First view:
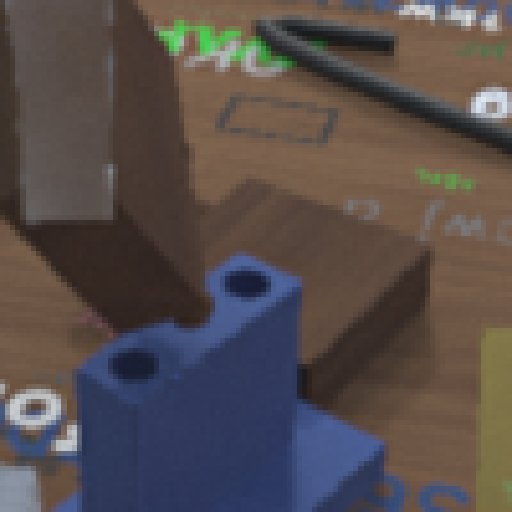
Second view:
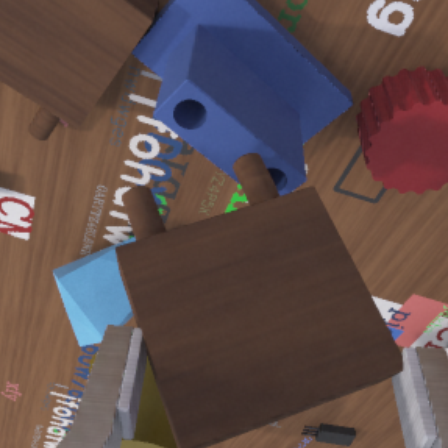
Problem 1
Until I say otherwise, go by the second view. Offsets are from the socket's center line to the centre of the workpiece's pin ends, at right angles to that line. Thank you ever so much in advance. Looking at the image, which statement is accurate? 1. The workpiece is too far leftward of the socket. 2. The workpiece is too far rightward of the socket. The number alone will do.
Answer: 1
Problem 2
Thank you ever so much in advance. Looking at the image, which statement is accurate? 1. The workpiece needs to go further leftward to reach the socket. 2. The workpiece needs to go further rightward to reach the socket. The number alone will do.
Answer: 2
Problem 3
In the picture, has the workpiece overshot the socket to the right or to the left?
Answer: It has overshot to the left.
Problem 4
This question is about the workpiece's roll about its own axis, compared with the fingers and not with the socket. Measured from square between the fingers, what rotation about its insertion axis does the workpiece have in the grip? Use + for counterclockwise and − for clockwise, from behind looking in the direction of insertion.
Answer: -6°
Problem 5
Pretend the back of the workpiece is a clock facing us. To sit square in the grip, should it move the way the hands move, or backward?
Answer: It should move backward, 6°.
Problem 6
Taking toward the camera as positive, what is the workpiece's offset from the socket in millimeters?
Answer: -1.6 mm
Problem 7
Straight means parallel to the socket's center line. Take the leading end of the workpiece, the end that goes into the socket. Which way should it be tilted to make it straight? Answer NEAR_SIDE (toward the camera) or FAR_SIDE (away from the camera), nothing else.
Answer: FAR_SIDE
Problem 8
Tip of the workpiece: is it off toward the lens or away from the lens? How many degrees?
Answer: Toward the lens, 24°
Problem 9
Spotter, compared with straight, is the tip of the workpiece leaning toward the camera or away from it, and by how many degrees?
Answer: Toward the camera, 24°
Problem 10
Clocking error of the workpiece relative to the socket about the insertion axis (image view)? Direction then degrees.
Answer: CCW 42 deg
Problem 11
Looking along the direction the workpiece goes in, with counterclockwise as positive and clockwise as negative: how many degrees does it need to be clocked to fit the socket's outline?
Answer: -42°
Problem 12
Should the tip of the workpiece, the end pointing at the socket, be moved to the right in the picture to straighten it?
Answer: Yes
